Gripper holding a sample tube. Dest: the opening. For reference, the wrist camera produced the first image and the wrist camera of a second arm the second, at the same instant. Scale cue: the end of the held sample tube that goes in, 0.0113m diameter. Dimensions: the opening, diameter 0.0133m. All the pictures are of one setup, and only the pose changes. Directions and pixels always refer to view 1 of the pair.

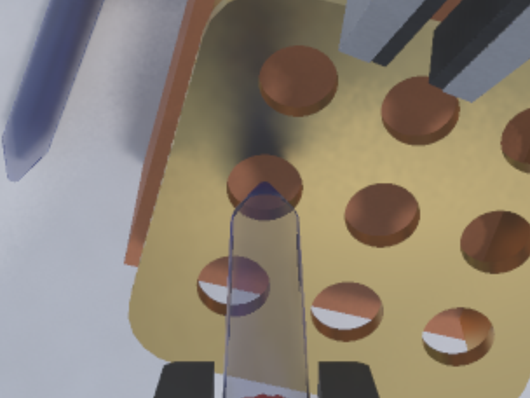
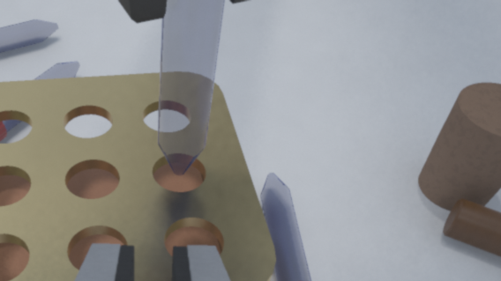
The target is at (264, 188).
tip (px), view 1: (264, 188)
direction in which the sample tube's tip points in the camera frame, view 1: [0.00, -0.33, 0.94]

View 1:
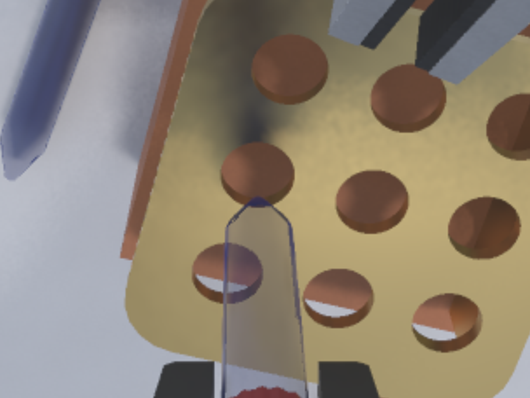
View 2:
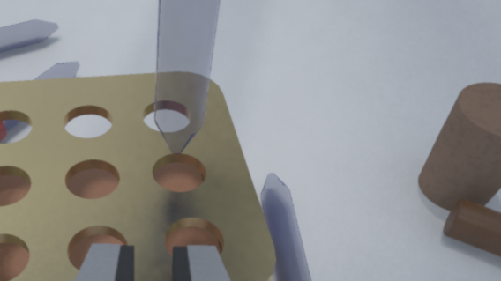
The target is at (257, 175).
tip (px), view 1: (257, 203)
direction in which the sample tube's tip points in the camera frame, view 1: [-0.02, -0.27, 0.96]

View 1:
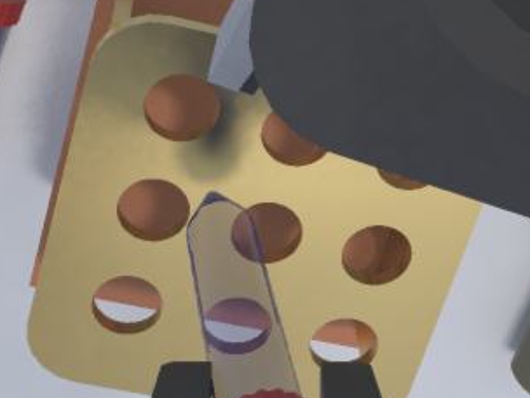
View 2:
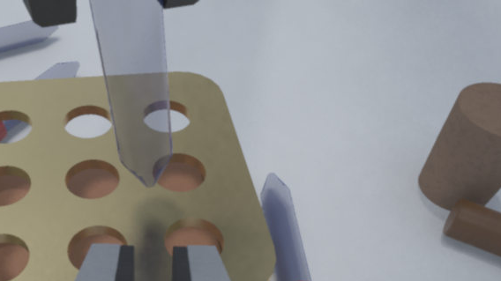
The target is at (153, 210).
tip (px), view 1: (212, 198)
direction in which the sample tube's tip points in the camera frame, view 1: [-0.16, -0.30, 0.94]

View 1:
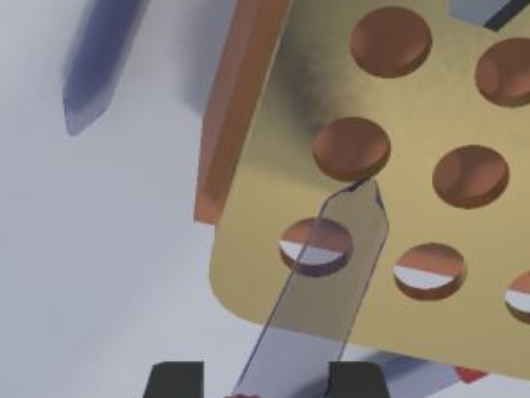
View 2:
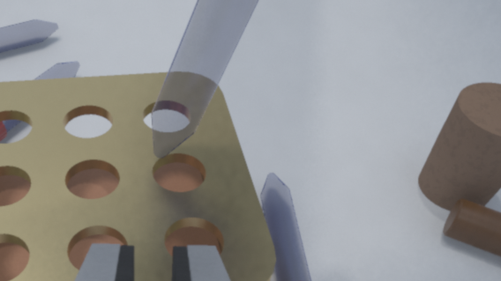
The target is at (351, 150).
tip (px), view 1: (370, 184)
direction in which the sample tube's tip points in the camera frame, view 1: [0.34, -0.37, 0.86]
